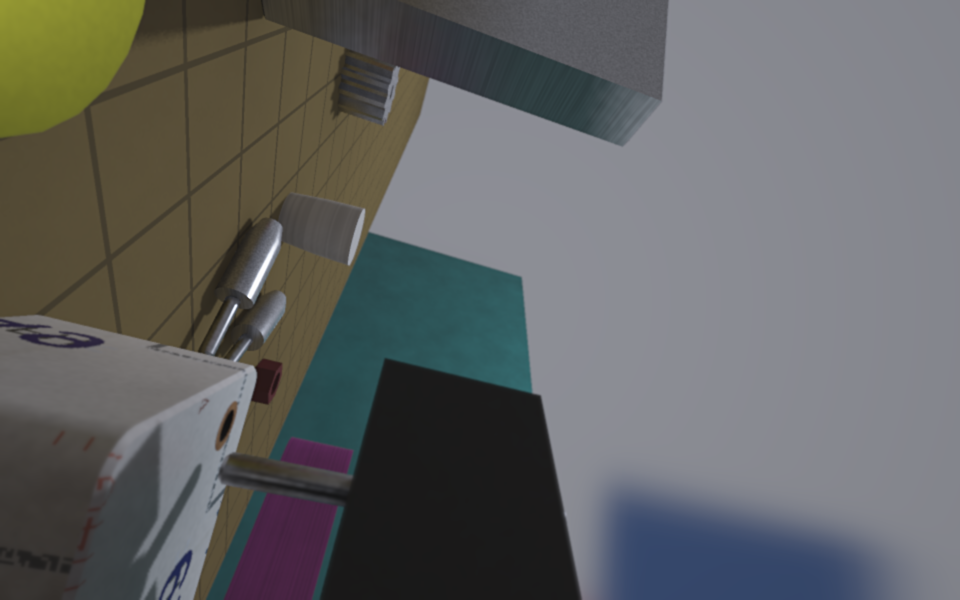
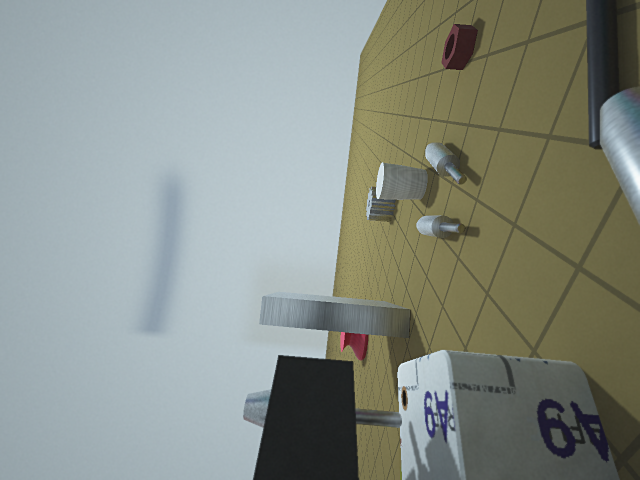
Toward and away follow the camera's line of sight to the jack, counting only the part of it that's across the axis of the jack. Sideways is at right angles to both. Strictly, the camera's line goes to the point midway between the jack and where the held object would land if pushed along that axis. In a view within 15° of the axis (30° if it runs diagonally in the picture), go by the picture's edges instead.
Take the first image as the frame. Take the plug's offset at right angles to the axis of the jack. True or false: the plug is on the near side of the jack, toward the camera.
True

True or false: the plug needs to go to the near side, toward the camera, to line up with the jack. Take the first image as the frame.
False

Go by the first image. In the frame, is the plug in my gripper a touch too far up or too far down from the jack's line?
down

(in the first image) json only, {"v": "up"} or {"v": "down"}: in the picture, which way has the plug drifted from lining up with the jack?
{"v": "down"}

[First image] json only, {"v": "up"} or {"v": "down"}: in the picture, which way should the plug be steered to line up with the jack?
{"v": "up"}
